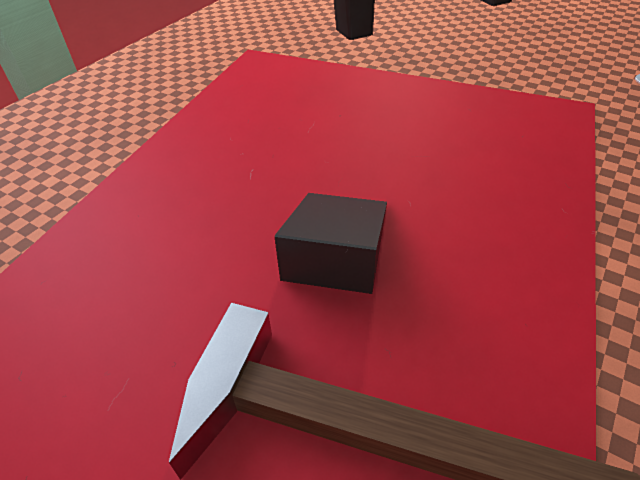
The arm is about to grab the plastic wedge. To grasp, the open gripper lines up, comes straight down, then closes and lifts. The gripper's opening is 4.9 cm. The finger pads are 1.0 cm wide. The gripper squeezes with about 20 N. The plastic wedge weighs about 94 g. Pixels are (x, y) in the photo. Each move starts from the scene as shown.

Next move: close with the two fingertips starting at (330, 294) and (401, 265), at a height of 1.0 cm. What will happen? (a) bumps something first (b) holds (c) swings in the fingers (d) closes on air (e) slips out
e

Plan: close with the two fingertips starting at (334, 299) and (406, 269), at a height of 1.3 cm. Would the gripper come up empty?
Yes.
